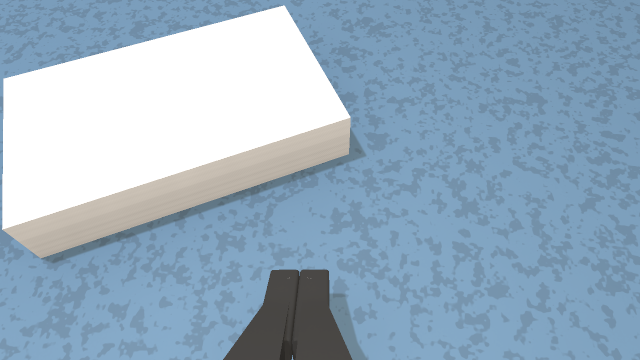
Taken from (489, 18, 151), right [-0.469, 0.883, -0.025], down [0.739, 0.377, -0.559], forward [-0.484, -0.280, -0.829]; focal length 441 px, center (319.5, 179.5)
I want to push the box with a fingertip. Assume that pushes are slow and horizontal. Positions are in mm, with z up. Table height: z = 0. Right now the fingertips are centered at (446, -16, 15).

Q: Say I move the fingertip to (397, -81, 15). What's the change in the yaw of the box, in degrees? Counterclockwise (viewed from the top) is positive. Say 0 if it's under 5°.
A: 13
